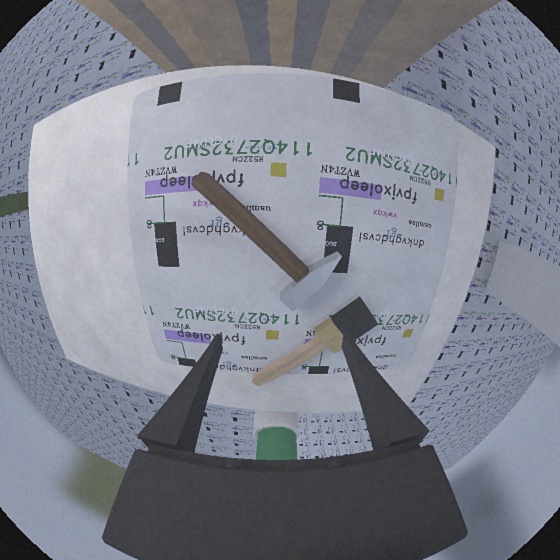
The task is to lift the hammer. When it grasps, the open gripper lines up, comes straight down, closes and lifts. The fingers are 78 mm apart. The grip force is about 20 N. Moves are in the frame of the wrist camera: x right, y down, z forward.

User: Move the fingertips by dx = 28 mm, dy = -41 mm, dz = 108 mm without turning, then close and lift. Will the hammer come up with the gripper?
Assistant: Yes.
